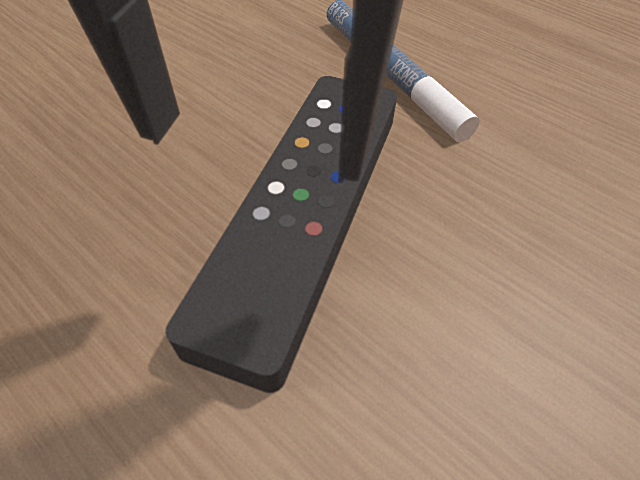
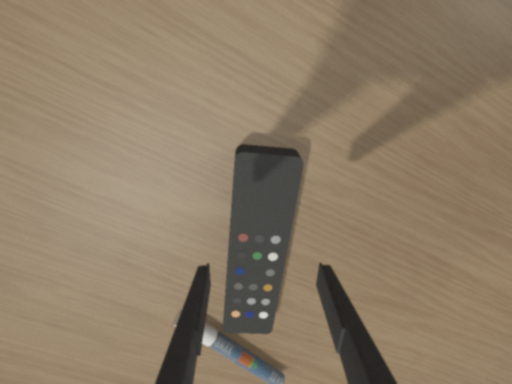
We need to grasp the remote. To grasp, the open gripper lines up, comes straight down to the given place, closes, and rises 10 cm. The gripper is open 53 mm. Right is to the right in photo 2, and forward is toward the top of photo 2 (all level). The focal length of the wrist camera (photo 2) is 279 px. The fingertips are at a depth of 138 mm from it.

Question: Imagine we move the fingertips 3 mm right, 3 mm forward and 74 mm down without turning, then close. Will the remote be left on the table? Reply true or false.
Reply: false

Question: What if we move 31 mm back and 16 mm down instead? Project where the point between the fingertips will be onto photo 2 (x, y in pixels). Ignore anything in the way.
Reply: [261, 294]

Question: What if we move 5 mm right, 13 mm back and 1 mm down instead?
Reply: [274, 292]

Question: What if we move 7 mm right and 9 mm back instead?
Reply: [277, 287]

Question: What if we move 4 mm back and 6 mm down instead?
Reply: [263, 270]

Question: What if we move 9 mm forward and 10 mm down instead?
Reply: [263, 246]

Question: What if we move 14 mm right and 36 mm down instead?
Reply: [283, 231]

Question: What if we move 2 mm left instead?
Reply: [261, 274]
